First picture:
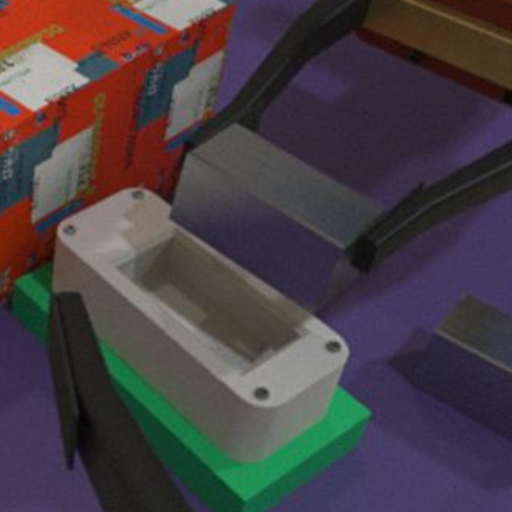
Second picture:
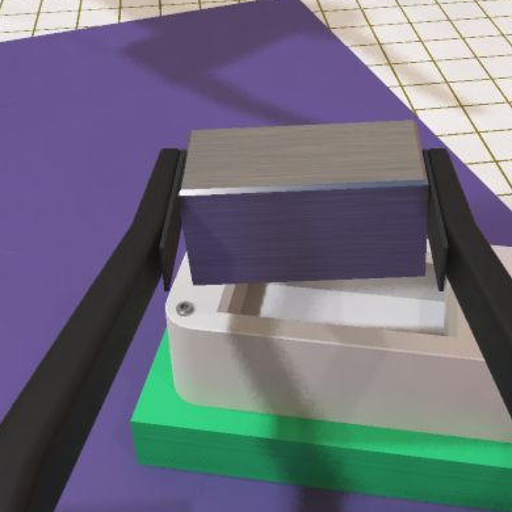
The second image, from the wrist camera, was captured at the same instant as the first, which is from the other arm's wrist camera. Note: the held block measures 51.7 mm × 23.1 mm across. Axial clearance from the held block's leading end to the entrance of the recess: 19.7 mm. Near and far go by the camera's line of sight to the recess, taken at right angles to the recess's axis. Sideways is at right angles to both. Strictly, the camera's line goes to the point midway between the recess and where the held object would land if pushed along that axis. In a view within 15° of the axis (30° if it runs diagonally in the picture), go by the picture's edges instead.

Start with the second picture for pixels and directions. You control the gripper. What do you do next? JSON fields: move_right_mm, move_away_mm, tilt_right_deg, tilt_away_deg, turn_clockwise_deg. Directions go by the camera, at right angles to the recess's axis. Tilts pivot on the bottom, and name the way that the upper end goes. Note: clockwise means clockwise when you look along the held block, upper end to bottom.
{"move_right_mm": 8.2, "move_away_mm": 10.0, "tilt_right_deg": 3, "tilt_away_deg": 3, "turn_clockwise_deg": 8}
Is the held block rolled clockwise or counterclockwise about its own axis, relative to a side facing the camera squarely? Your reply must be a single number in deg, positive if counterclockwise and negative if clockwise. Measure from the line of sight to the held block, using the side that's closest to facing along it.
-2
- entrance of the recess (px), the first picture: (205, 296)
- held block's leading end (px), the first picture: (259, 249)
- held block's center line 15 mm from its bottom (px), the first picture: (273, 212)
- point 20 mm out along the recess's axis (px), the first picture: (216, 250)
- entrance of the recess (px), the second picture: (341, 282)
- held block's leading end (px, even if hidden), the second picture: (308, 247)
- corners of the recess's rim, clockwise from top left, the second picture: (247, 239), (449, 258), (449, 330), (226, 307)
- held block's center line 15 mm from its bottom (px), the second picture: (305, 198)
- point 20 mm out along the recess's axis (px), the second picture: (343, 220)
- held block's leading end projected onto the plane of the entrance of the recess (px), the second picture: (308, 309)
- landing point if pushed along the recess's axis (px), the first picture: (247, 294)
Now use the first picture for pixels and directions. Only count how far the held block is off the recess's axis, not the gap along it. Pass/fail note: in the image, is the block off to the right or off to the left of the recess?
Off to the right
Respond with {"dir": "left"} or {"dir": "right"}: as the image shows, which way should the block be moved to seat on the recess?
{"dir": "left"}
